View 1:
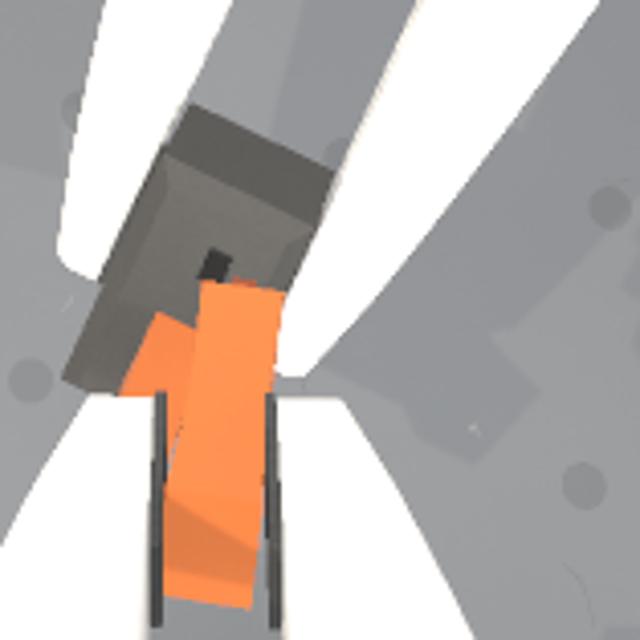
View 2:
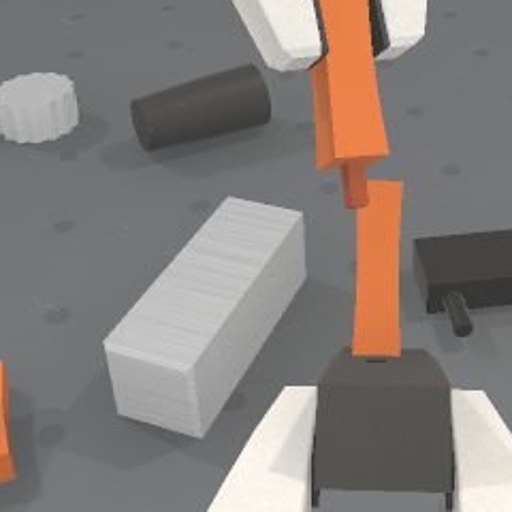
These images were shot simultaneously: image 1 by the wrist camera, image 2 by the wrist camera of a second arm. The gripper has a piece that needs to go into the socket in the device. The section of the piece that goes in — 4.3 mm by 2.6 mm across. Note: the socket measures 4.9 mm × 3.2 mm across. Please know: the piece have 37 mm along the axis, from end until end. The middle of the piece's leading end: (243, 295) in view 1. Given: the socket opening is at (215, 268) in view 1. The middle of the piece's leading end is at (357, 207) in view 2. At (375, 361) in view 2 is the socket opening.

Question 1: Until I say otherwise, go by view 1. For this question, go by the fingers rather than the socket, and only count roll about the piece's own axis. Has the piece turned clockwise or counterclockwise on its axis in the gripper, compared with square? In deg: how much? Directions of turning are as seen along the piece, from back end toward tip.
Unclear from this view: probably between 19 degrees clockwise and 12 degrees counterclockwise. I'd look again from closer, or from another side.
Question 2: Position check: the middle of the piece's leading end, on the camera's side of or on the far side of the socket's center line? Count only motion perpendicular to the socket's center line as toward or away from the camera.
Camera's side
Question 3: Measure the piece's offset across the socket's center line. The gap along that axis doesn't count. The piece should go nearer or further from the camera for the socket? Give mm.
Further, 13.3 mm.
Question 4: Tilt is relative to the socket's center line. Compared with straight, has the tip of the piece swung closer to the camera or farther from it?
closer
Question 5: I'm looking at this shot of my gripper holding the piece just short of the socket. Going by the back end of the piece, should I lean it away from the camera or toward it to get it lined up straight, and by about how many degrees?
Toward the camera, 2°
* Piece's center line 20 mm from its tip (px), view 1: (226, 421)
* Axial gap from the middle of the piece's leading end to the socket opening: 23.8 mm
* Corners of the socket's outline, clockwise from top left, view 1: (211, 246), (235, 258), (219, 290), (195, 278)
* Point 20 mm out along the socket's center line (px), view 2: (377, 235)
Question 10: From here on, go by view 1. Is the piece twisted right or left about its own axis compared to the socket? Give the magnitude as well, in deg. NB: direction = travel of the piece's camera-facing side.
Hard to tell from this view: probably between 38 degrees left and 7 degrees left. I'd look again from closer, or from another side.
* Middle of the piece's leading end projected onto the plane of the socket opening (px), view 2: (353, 370)
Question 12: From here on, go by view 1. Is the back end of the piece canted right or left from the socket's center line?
Right
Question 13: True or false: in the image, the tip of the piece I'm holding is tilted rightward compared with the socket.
False
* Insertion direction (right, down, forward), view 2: [-0.02, 0.99, -0.15]
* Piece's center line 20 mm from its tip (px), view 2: (342, 77)
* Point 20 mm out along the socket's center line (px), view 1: (177, 359)
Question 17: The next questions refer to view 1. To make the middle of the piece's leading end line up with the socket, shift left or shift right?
Left
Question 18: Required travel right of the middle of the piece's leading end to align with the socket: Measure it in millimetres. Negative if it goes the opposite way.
-3.9
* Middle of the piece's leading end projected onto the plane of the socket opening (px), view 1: (283, 191)
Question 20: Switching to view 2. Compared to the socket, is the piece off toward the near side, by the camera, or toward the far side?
Toward the near side, 13.5 mm.
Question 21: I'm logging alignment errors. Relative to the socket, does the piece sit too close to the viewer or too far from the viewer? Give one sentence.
It sits too close to the viewer.
